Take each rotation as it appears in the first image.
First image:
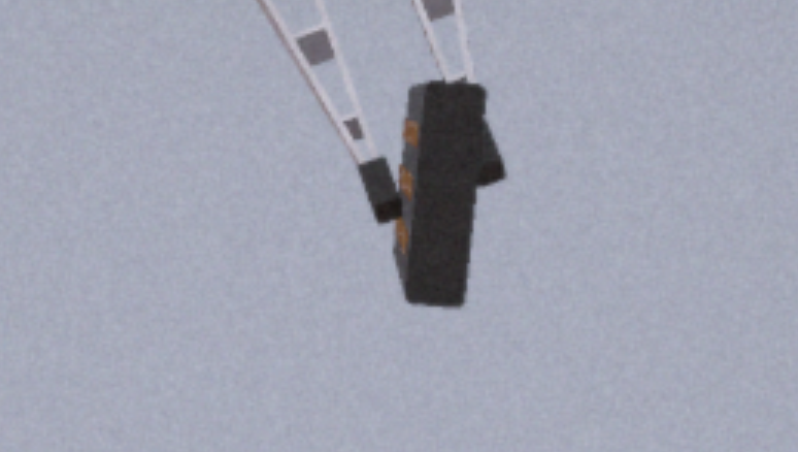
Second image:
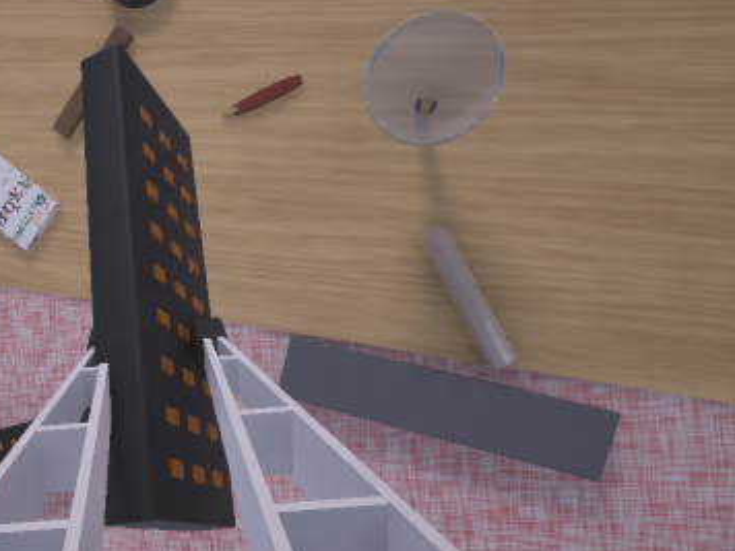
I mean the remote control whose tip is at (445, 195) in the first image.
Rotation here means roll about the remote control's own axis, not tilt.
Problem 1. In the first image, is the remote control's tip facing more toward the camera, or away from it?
Toward
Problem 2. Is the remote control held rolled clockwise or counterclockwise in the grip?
Clockwise
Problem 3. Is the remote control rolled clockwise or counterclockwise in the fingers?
Clockwise
